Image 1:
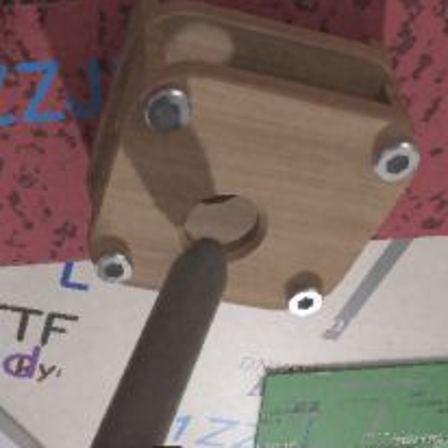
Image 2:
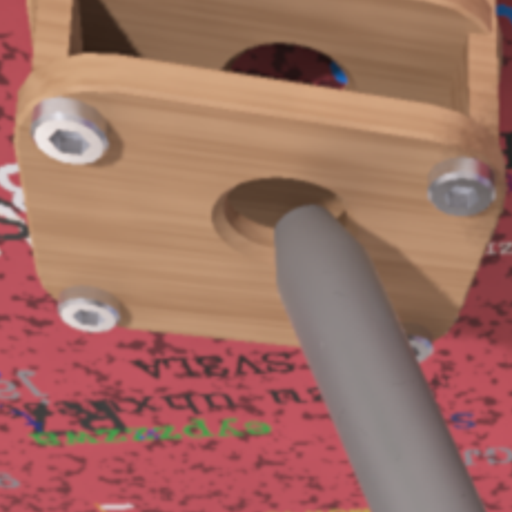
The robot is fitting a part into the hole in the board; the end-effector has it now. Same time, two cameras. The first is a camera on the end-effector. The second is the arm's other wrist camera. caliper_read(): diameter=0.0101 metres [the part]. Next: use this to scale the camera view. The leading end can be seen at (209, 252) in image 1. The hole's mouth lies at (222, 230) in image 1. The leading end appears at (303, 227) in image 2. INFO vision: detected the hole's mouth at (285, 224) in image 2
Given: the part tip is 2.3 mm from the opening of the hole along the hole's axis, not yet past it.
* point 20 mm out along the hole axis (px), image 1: (235, 316)
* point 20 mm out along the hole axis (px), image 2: (281, 396)

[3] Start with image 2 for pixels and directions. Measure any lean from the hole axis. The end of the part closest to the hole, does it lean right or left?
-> It leans left.

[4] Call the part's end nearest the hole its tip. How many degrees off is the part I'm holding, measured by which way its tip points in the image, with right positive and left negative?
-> -21°

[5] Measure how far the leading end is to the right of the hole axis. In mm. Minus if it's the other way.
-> 2

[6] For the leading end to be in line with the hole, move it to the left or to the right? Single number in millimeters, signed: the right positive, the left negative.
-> -2
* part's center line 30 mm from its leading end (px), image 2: (411, 472)
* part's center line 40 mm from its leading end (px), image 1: (132, 432)
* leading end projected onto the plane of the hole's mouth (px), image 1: (207, 242)

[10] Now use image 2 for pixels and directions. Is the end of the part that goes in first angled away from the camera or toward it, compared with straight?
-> away

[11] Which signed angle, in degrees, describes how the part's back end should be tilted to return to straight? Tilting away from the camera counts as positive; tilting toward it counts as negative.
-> +5°

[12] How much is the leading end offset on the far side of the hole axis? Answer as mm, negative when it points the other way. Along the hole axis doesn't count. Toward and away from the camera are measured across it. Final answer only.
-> -3
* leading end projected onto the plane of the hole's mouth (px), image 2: (303, 208)
